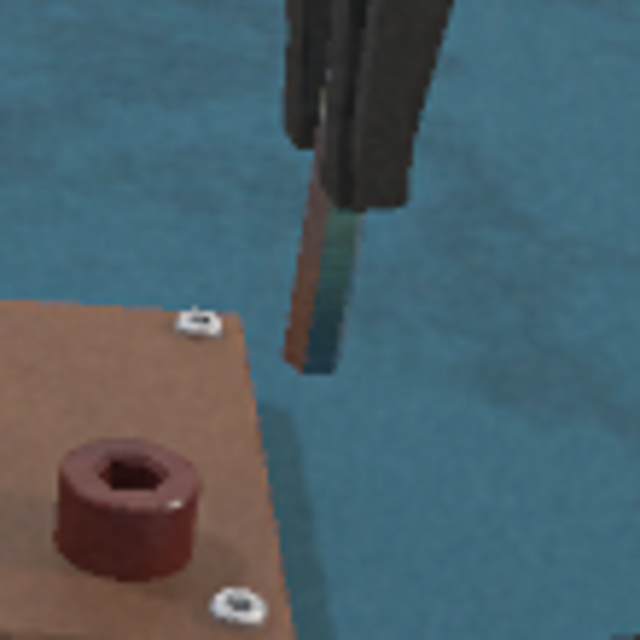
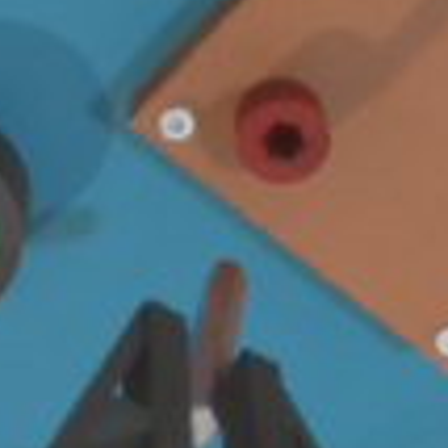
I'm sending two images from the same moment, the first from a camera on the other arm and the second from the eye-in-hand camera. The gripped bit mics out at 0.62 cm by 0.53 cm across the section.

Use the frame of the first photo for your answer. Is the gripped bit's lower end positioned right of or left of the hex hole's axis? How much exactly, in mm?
16.6 mm right

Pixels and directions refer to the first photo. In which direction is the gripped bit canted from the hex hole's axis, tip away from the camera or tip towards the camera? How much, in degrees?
10° away

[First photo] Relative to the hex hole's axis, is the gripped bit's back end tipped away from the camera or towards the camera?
Towards

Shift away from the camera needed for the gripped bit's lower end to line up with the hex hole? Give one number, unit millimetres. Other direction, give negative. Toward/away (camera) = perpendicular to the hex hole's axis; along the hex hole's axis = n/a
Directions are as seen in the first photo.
-5.5
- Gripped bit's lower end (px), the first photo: (311, 360)
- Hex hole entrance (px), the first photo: (130, 471)
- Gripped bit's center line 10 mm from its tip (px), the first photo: (324, 281)
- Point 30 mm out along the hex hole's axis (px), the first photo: (158, 202)
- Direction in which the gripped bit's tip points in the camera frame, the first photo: [-0.06, 0.86, 0.50]
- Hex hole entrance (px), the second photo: (283, 143)
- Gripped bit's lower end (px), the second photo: (227, 276)
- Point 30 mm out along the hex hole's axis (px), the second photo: (301, 247)
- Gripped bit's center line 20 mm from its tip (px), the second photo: (211, 342)
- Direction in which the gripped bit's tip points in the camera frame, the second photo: [0.15, -0.17, 0.97]
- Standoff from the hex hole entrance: 12.2 mm
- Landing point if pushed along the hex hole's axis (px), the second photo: (225, 233)
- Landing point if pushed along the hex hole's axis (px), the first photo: (298, 466)
